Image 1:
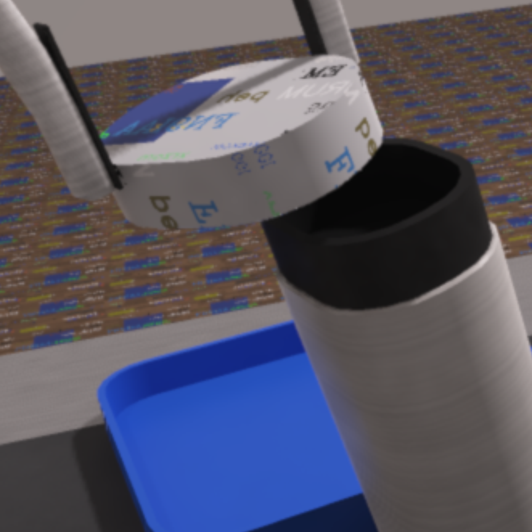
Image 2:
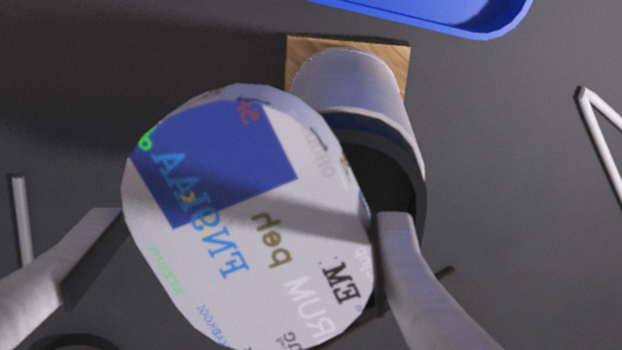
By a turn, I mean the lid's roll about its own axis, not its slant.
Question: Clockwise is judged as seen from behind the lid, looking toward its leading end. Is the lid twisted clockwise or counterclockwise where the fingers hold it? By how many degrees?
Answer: Counterclockwise, 25 degrees

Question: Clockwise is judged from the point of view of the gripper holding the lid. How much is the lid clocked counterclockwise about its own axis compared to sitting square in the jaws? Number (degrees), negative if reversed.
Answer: 25

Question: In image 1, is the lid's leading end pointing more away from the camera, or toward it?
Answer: Away

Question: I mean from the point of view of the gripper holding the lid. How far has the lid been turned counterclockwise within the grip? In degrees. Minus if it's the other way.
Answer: 25
